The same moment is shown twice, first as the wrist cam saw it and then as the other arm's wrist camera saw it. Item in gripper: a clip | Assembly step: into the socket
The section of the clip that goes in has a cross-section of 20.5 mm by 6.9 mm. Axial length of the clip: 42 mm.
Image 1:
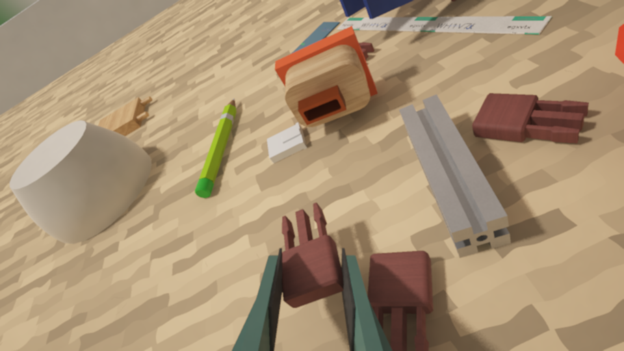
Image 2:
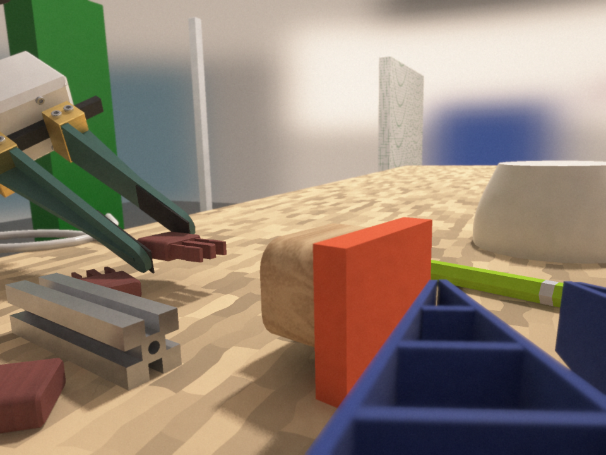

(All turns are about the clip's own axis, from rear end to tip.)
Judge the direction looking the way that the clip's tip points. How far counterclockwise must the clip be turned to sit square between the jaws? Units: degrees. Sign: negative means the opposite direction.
-26

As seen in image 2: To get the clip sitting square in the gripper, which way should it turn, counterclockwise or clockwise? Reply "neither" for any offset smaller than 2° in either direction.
Counterclockwise
